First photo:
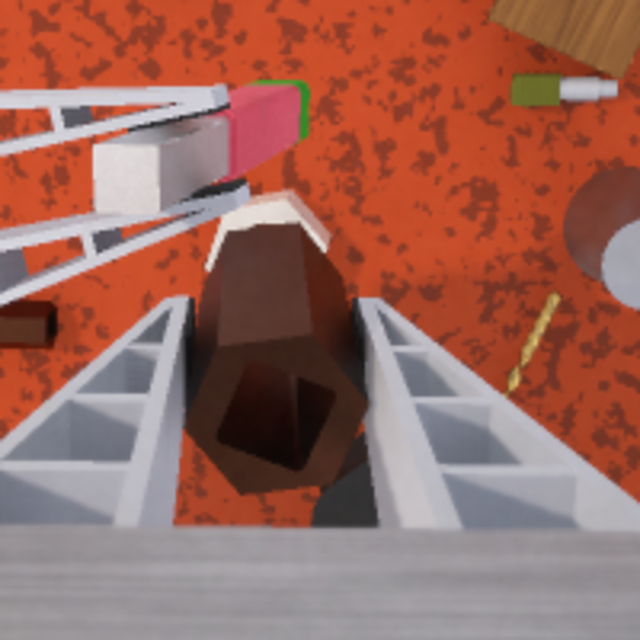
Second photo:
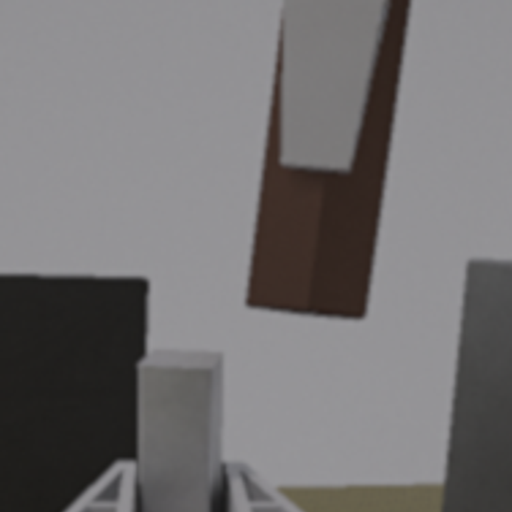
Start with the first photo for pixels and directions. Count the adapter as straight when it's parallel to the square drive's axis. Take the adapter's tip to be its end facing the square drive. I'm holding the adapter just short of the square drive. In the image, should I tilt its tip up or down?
Down
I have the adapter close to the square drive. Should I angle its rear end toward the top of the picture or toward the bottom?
Top
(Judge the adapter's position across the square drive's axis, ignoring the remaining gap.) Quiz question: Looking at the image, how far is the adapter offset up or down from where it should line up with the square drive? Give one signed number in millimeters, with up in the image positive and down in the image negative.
-13 mm
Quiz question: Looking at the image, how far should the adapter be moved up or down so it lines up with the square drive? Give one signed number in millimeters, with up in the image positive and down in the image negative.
+13 mm
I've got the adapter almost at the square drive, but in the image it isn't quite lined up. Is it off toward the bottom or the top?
bottom
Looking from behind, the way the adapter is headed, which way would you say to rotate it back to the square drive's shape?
Counterclockwise.
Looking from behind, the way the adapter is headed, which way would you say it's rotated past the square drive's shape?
Clockwise.
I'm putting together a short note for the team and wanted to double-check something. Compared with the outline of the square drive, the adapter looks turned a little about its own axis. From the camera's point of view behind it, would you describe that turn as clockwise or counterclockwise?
Clockwise
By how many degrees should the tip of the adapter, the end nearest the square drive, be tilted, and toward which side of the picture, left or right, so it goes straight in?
14° to the right
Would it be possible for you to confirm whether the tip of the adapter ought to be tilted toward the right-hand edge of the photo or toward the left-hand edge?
It ought to be tilted toward the right-hand edge.
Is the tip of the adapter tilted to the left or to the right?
The tip is tilted to the left.
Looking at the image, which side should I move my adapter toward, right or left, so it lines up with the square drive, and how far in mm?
Left, 21 mm
